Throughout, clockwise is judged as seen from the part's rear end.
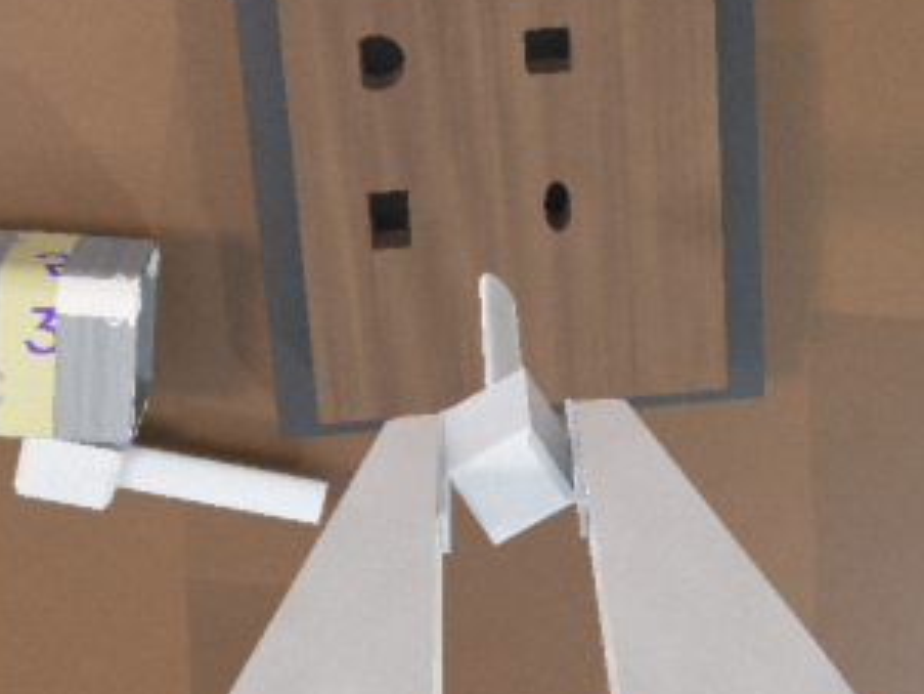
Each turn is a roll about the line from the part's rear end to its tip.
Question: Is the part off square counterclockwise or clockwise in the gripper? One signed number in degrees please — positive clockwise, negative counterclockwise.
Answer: -27

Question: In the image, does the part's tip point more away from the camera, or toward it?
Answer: Away
